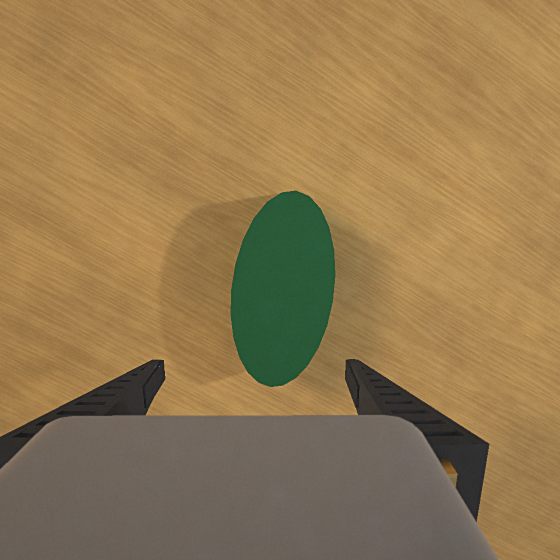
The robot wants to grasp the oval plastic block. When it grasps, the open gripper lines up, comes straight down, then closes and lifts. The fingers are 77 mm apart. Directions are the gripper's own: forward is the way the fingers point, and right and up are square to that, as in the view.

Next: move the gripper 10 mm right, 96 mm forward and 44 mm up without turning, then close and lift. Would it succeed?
Yes
